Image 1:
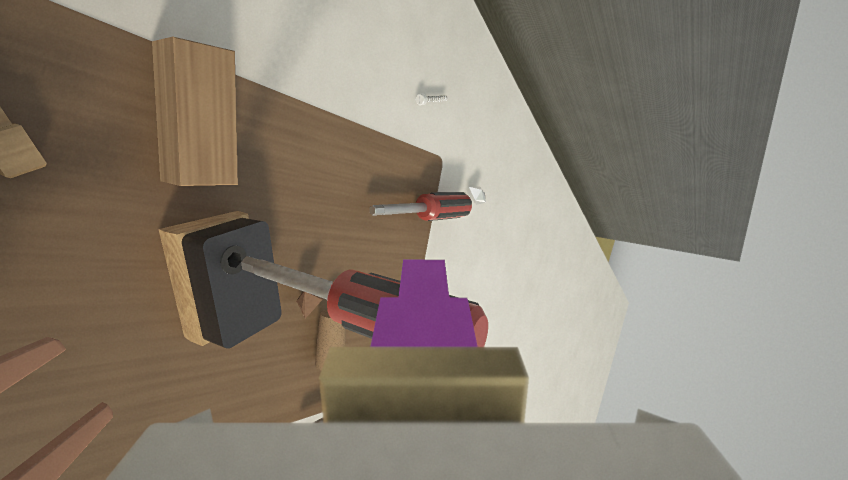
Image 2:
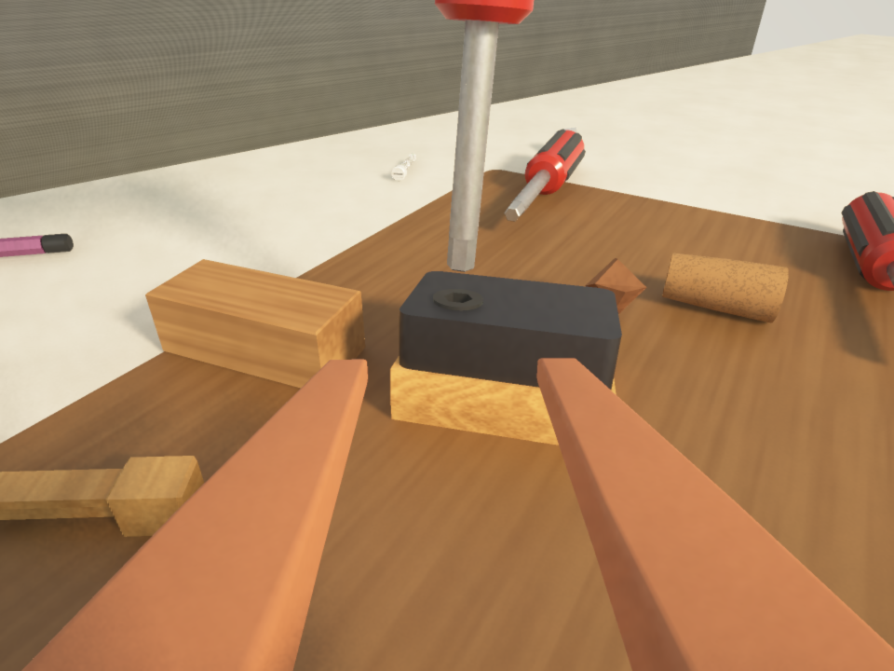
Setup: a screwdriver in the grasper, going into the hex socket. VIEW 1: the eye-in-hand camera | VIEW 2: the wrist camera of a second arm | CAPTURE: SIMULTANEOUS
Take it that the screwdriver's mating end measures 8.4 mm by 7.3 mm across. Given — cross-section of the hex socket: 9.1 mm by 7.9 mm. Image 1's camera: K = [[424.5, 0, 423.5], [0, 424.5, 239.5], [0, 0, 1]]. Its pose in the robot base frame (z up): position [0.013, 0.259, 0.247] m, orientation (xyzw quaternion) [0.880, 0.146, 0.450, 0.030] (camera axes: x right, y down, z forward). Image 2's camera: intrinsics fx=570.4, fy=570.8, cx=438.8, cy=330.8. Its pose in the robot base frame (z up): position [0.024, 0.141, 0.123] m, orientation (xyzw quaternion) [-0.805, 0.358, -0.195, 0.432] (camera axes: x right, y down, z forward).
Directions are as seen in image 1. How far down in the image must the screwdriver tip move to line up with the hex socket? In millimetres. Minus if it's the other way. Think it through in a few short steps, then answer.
Tip at (247, 263), hex socket at (234, 260)
Gap along the axis ≈ 9.7 mm
Pushed straight in, it lands at (234, 260)
Its miss has a component of 0.0 px down in the image
Scale that way ≈ 1.89 px/mm
Offset = 0.0 / 1.89 = 0.0 mm
So: 0.0
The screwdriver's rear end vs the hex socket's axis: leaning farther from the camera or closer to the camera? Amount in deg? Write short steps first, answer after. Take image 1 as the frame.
If it were straight, the screwdriver would be seen about 40° from end-on
It's seen about 40° from end-on
Its rear end leans 40 - 40 = 0°
So: 0 degrees
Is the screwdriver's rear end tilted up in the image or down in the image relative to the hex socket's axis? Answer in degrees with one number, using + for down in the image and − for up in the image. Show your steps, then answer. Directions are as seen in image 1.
Tip at (247, 263)
50 mm back along its center line: (316, 286)
If it were straight, that would be at (319, 280)
The difference has a component of 5.8 px down in the image
At about 2.16 px/mm, that's 5.8 / 2.16 = 2.7 mm
Its rear end leans asin(2.7 / 50) = 3° that way, so its tip points up in the image
So: +3
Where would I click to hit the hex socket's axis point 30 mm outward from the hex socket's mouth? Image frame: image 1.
(274, 269)
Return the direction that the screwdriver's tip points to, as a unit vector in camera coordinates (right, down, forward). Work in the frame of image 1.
[-0.85, -0.19, 0.49]
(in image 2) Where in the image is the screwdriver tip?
(460, 267)
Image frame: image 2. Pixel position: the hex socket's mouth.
(458, 297)
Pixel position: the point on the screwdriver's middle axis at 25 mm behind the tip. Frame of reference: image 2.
(467, 184)
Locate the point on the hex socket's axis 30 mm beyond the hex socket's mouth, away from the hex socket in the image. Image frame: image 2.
(463, 199)
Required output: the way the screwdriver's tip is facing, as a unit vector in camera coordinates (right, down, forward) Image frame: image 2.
[-0.07, 0.89, 0.46]
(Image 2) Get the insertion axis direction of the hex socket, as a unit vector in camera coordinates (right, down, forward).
[-0.04, 0.91, 0.42]
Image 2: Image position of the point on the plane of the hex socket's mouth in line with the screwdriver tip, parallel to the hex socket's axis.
(458, 297)
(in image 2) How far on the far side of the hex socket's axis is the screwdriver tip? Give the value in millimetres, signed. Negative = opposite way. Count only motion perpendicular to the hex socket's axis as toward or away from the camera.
+0.1
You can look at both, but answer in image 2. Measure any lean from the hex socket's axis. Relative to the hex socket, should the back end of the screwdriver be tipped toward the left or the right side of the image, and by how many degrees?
Toward the left side, 2 degrees
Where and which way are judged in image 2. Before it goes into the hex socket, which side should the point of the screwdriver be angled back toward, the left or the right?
It should be angled back toward the right.
